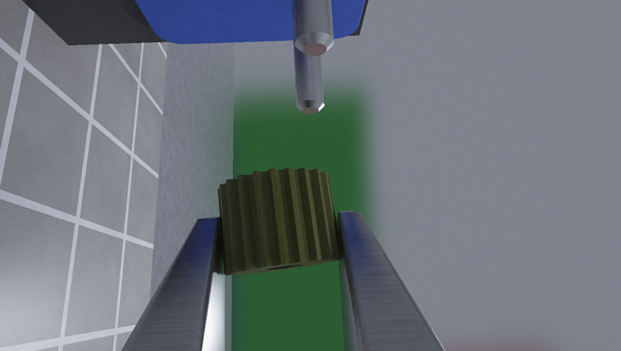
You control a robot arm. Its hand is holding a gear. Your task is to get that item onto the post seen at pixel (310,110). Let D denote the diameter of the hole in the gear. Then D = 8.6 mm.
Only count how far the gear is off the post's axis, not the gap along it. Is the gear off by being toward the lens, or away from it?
Toward the lens, 13.1 mm.

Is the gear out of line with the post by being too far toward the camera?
Yes

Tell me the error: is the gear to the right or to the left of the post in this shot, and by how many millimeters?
To the left, 10.6 millimeters

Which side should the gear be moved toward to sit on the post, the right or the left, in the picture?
right

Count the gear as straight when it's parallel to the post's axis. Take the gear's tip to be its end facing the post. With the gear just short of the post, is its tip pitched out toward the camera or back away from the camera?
Back away from the camera

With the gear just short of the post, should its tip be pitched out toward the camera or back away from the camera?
Out toward the camera

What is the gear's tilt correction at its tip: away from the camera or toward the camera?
The tip needs 2.2° toward the camera.

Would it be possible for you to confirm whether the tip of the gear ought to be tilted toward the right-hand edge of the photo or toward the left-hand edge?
It ought to be tilted toward the right-hand edge.

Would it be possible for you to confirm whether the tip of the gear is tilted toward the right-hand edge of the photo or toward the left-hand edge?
It is tilted toward the left-hand edge.
